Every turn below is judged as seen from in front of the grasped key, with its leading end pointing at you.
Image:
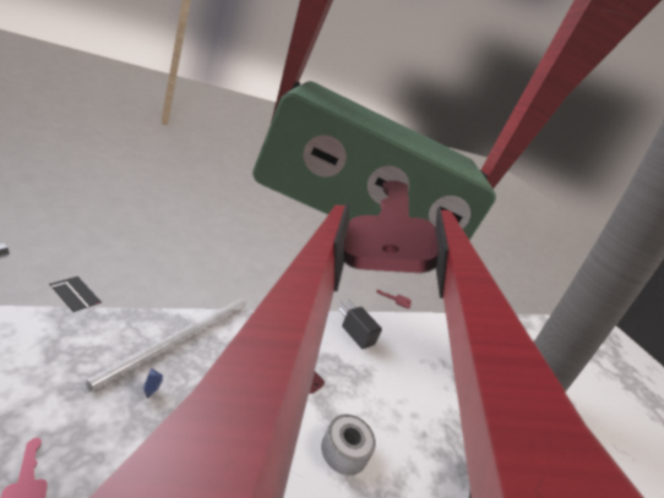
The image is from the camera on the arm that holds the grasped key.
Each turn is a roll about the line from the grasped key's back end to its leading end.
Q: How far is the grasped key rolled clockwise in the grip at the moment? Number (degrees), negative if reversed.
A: 0.0

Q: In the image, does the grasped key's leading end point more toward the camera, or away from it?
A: Away
